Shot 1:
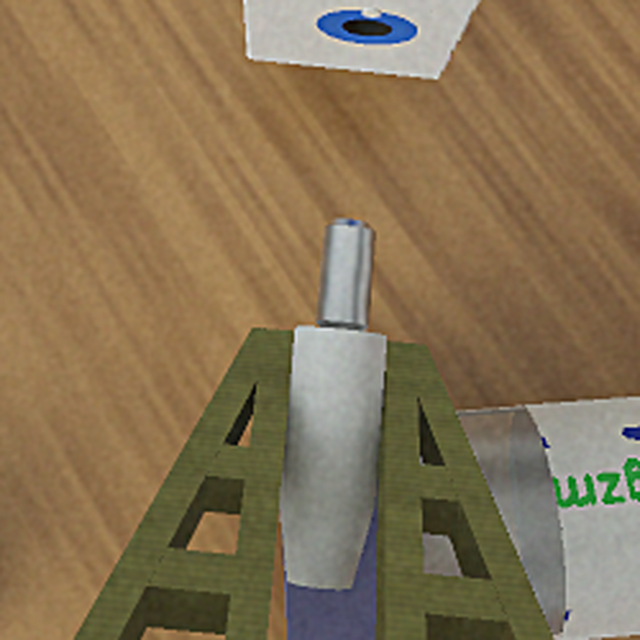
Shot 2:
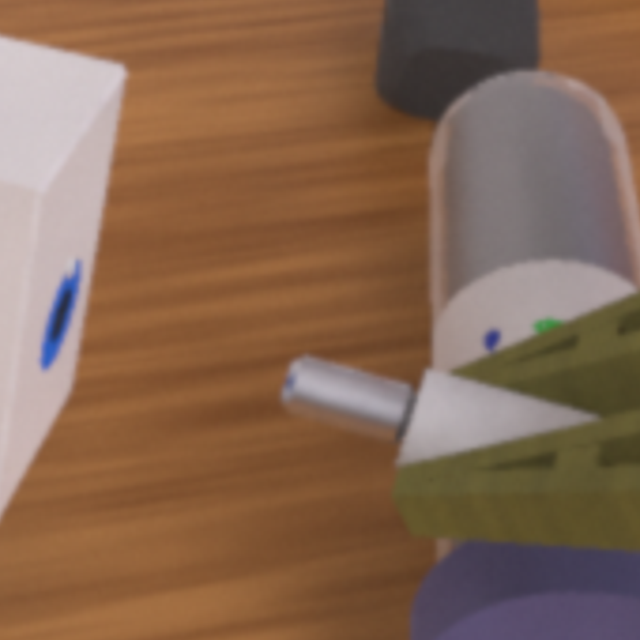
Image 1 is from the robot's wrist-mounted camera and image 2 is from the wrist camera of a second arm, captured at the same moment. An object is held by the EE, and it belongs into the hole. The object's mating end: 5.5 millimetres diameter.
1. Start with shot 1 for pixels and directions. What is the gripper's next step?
It's lined up and straight, so slide it straight in.
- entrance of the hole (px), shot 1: (366, 27)
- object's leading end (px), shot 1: (350, 222)
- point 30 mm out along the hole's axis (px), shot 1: (342, 305)
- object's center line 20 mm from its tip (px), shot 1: (332, 428)
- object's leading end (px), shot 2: (287, 381)
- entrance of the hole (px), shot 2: (60, 315)
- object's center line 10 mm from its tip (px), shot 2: (399, 414)
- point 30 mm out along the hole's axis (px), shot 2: (381, 409)
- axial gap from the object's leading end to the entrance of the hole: 21.6 mm
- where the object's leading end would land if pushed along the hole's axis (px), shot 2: (60, 315)
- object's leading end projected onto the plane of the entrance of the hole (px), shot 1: (367, 28)
